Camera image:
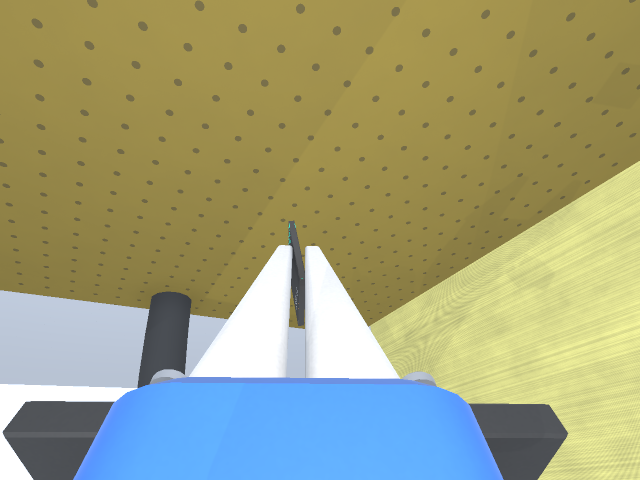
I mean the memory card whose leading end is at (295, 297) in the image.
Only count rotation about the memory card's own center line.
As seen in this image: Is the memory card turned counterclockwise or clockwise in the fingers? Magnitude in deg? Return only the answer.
counterclockwise, 10.3 degrees

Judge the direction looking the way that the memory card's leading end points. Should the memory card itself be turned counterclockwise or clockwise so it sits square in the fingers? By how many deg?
clockwise, 10.3 degrees
